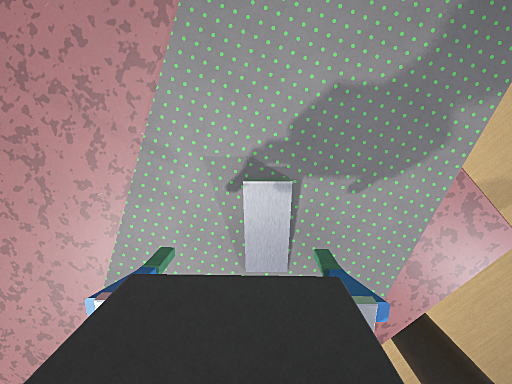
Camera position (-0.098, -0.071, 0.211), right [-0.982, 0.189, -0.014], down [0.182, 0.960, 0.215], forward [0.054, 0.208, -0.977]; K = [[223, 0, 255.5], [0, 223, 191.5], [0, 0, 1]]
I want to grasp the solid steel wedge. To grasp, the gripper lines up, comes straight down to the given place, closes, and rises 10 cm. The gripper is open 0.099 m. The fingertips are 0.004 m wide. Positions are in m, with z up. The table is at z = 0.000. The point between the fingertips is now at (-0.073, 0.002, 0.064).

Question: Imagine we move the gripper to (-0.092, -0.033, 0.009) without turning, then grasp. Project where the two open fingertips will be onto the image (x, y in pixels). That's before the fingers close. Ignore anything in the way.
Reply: (207, 185) and (314, 186)

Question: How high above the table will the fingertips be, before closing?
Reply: 0.009 m

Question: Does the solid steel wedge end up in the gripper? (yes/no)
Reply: yes
